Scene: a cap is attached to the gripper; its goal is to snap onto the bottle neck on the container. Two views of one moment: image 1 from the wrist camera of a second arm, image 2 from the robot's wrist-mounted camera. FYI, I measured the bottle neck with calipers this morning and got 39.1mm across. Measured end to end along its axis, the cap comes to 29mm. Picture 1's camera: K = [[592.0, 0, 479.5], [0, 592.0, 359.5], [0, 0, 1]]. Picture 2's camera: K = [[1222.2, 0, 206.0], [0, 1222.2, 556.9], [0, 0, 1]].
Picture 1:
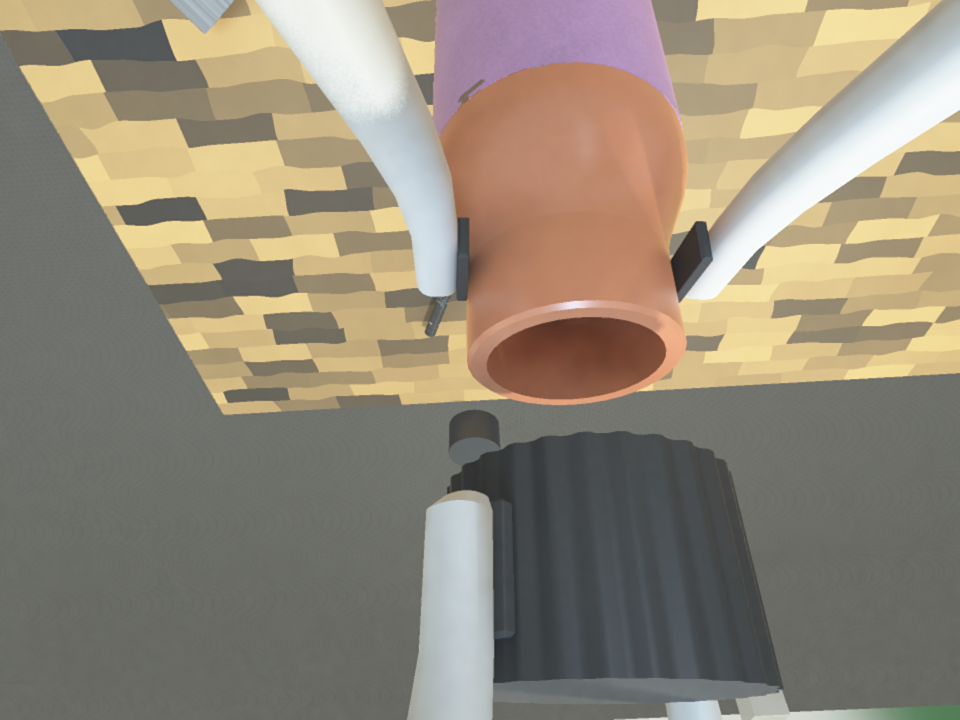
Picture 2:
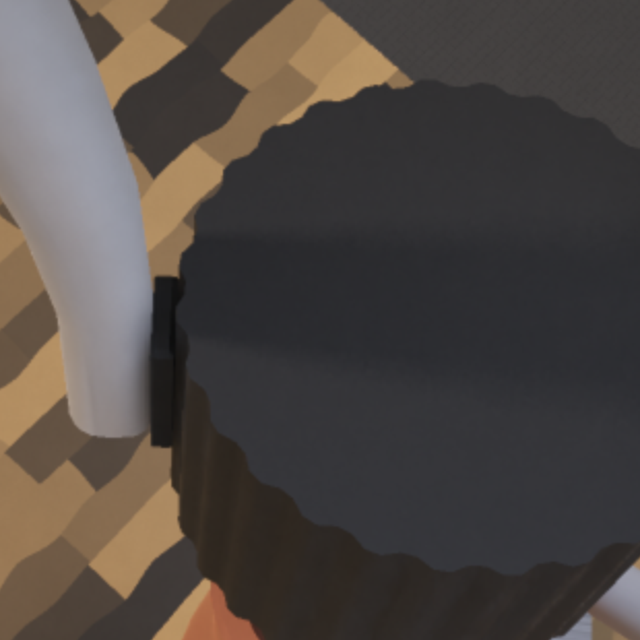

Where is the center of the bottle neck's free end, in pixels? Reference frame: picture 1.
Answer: [574, 363]
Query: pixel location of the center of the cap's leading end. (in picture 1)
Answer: [584, 492]
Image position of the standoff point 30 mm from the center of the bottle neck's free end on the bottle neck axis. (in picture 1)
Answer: [592, 532]
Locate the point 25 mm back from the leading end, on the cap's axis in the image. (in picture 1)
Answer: [601, 663]
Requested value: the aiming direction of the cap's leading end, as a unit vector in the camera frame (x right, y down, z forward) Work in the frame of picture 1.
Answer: [0.00, -0.84, 0.55]
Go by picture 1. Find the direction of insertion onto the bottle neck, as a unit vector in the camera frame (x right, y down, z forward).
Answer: [-0.02, -0.89, 0.47]
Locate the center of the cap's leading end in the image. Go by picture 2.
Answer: [397, 471]
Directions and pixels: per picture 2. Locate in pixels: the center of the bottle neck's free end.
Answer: [377, 574]
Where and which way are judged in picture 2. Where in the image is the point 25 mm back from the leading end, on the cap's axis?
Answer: [455, 331]
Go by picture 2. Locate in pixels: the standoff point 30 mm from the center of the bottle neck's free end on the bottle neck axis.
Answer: [404, 442]
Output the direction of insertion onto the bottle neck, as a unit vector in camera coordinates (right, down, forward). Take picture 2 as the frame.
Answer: [0.04, 0.43, 0.90]
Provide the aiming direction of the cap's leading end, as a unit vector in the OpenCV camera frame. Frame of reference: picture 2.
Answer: [-0.04, 0.38, 0.92]
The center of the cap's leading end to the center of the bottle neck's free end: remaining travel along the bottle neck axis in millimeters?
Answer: 23.5 mm
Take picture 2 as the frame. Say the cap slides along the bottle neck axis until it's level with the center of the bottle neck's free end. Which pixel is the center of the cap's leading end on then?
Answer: [377, 570]
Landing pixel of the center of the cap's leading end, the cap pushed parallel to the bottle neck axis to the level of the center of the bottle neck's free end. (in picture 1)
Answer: [572, 364]
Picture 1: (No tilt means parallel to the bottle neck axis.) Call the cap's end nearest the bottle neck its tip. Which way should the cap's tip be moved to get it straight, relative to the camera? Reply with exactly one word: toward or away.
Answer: toward
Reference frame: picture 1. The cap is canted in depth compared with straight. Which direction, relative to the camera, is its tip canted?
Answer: Away from the camera
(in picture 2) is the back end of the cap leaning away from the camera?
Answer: no
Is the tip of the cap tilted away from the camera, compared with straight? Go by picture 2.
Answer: Yes
